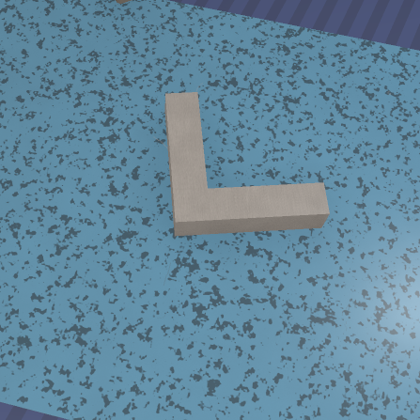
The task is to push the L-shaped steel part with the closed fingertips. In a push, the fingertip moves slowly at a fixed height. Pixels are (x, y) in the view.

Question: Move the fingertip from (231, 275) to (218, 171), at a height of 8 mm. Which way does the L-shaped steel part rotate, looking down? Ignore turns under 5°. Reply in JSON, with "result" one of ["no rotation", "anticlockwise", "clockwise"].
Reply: {"result": "no rotation"}

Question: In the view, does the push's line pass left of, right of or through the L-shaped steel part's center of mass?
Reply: Through it

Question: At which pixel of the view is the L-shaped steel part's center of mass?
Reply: (220, 182)

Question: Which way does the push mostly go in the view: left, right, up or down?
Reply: up
